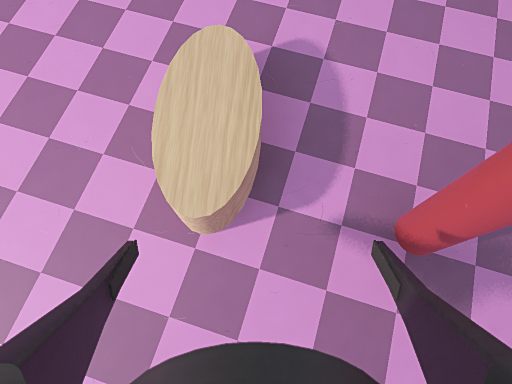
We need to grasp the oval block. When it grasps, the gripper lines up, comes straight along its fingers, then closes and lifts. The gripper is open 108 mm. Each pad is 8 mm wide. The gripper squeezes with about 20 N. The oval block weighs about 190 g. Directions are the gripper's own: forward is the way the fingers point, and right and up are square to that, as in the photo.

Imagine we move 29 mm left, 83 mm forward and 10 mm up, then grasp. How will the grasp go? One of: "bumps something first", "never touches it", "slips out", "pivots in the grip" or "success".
success

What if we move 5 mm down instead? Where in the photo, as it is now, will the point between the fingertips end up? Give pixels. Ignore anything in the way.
[255, 255]

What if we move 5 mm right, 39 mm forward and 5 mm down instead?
[263, 216]
